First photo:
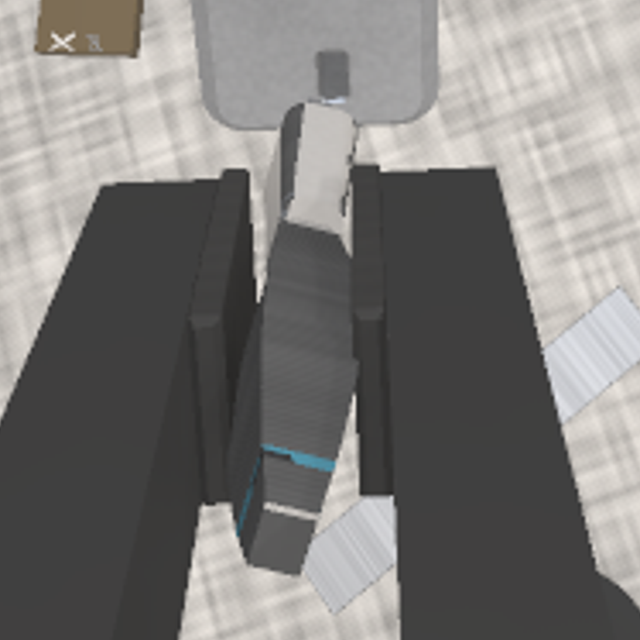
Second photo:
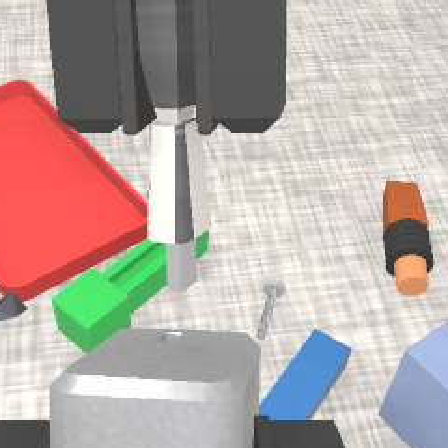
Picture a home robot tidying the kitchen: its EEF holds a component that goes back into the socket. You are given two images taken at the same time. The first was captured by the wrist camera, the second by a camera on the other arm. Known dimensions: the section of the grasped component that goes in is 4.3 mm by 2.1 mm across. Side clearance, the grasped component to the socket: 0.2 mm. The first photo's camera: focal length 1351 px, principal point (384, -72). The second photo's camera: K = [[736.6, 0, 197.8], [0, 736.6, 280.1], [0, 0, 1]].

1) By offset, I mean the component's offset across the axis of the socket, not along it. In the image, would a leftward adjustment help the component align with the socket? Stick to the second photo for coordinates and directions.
Yes
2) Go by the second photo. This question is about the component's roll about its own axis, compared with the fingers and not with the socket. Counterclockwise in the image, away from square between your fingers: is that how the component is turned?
No
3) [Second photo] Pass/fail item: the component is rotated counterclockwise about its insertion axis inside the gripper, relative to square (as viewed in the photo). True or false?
False
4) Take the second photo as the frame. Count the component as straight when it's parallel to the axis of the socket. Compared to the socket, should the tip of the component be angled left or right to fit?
Left.
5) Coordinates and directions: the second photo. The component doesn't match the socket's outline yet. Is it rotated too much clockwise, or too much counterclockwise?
It's rotated too much clockwise.
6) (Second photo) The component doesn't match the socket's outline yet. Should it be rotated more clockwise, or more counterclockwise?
It should be rotated more counterclockwise.
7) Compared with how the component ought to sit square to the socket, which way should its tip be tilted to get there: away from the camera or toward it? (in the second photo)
Toward it
